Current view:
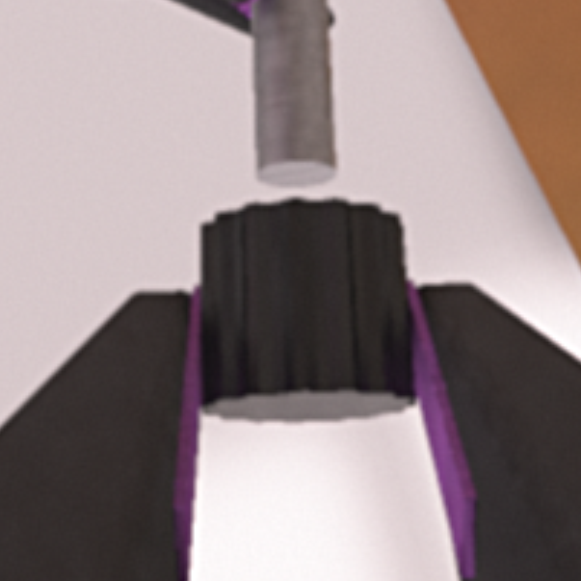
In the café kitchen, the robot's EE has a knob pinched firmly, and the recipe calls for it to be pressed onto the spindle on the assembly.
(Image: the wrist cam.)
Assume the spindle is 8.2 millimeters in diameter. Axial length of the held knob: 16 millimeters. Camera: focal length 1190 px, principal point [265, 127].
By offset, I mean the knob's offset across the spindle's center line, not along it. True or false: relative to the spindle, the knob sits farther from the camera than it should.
False
